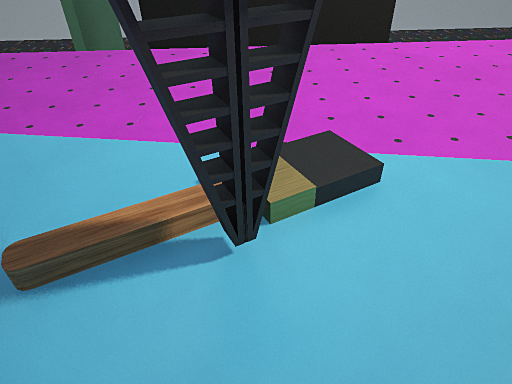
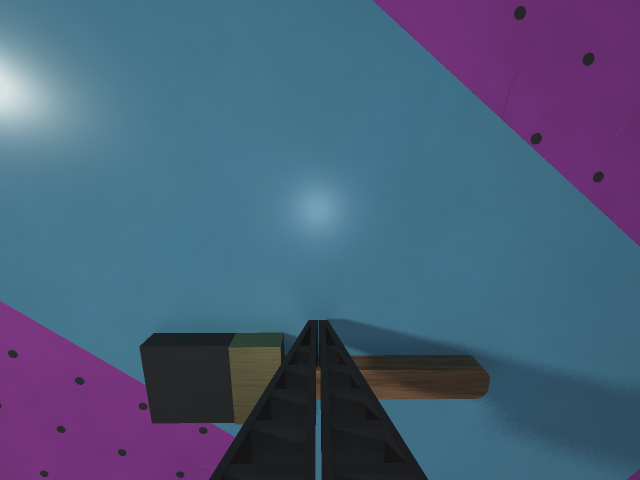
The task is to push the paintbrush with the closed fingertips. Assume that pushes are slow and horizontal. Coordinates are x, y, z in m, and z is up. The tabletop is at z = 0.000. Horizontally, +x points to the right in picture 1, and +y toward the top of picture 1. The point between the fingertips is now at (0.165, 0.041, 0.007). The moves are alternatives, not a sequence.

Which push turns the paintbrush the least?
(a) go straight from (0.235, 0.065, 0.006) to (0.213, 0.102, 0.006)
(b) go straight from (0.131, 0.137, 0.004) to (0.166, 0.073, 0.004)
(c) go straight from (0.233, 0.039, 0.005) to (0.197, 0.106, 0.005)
(b)

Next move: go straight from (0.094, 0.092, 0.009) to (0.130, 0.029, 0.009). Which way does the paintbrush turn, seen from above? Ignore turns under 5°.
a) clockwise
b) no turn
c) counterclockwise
c

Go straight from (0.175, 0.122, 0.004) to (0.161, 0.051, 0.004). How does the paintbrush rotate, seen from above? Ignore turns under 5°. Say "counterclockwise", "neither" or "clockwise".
neither
